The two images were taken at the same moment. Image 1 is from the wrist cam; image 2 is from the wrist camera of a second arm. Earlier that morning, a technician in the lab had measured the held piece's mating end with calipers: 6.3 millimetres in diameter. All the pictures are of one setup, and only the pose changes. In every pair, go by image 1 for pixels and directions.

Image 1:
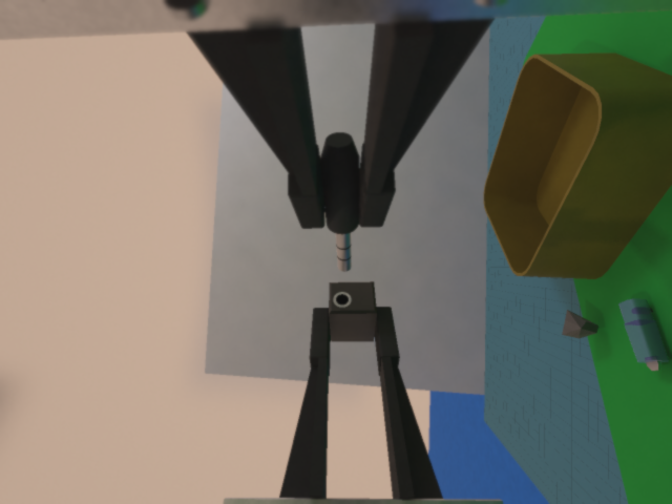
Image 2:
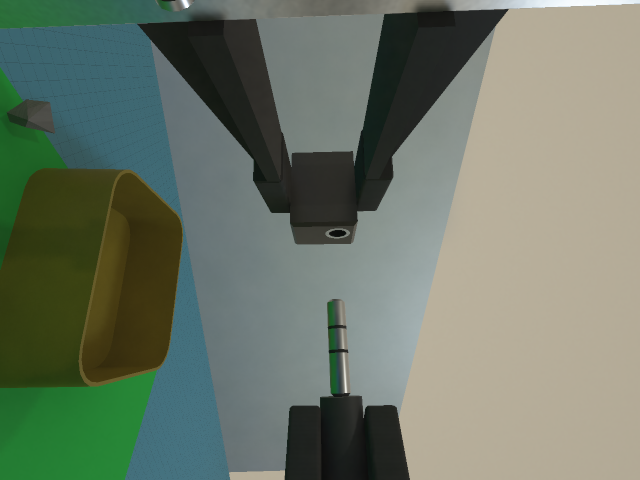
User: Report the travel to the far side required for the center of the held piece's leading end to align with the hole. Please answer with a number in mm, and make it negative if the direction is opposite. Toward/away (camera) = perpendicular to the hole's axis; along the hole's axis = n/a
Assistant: -1.4

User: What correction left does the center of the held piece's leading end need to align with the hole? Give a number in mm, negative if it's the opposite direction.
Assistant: 1.5

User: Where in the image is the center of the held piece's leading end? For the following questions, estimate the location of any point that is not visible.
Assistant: (344, 267)

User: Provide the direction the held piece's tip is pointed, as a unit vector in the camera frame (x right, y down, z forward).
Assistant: [0.06, 0.65, 0.76]

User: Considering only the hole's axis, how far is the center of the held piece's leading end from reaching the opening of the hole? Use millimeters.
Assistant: 25.1 mm

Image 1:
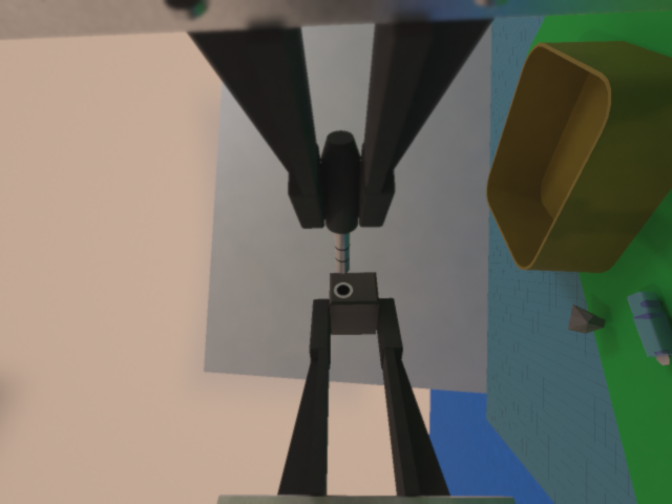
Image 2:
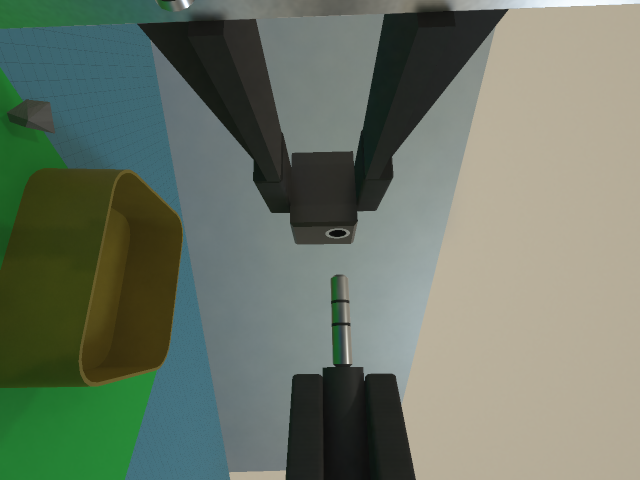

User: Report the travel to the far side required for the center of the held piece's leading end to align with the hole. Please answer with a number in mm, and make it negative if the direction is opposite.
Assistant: 0.0

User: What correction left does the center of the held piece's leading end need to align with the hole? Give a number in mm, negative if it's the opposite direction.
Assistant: 0.0

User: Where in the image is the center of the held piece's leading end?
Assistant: (342, 269)

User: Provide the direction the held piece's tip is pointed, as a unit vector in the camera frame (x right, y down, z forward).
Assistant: [0.04, 0.67, 0.74]

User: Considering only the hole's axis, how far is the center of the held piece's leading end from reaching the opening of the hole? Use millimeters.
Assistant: 16.7 mm

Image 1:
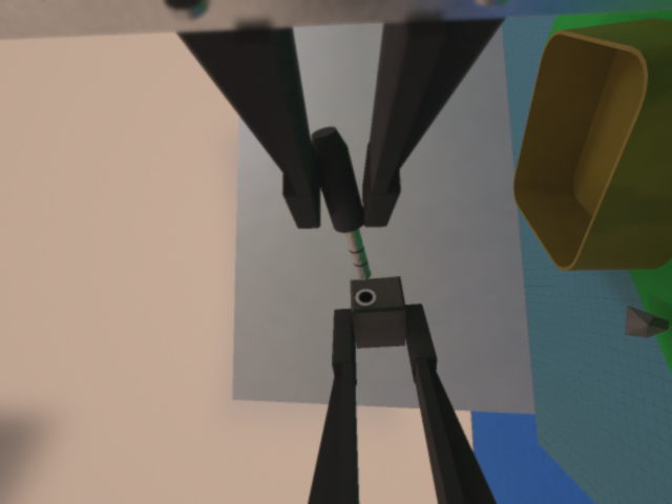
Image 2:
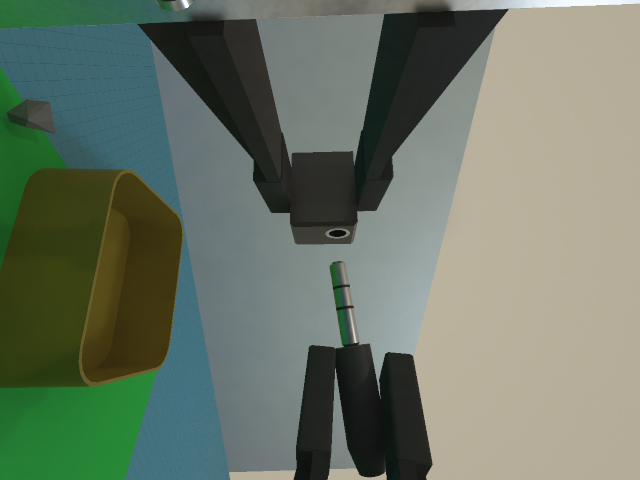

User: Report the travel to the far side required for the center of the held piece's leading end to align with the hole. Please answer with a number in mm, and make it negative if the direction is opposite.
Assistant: -3.6

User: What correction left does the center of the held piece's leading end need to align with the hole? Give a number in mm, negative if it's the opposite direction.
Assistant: 0.5

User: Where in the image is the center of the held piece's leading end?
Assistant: (364, 276)

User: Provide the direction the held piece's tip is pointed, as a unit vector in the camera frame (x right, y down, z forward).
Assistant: [0.26, 0.76, 0.60]

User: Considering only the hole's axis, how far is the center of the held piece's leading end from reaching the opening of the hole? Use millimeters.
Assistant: 10.4 mm
